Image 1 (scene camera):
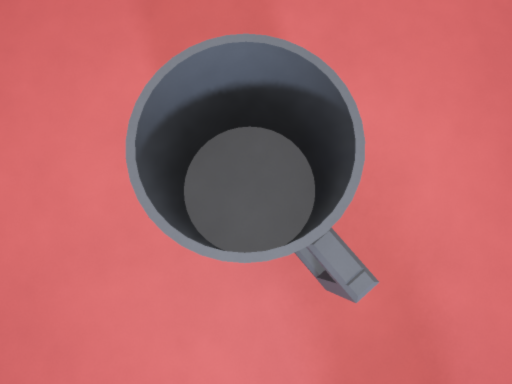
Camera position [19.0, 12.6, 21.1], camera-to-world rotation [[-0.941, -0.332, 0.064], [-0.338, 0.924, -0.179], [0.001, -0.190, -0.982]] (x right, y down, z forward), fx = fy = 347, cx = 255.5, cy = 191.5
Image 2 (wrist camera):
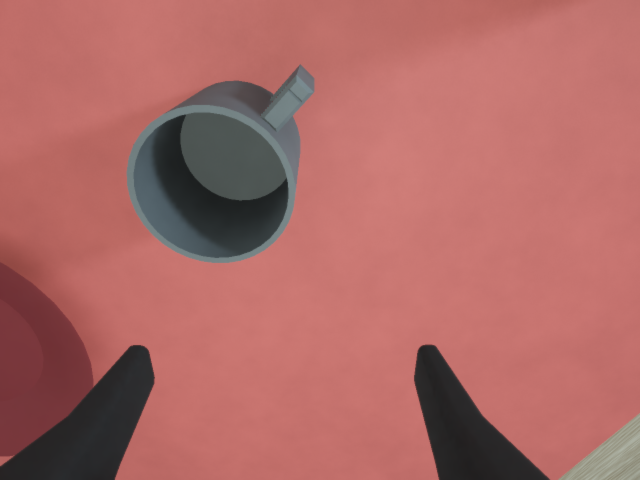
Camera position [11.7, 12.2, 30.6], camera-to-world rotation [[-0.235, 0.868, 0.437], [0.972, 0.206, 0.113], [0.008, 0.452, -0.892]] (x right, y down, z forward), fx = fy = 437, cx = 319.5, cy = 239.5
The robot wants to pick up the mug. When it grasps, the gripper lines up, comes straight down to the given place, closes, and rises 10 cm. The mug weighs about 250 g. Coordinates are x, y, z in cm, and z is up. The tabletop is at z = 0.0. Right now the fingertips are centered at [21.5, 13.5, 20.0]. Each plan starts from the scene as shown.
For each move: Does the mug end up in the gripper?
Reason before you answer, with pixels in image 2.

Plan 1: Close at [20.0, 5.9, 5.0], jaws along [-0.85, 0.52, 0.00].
Open fingertips: [137, 190] and [223, 89]
Their height above the table: 5.0 cm
Way in: a finger hits the mug at [221, 108].
Answer: No

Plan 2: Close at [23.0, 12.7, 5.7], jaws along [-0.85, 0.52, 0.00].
Open fingertips: [238, 260] and [329, 172]
Their height above the table: 5.7 cm
Way in: clear.
The fingers overlap it by 3.4 cm from their tips.
They meet a corner or a slope.
That's too steep for friction to hold.
Answer: No
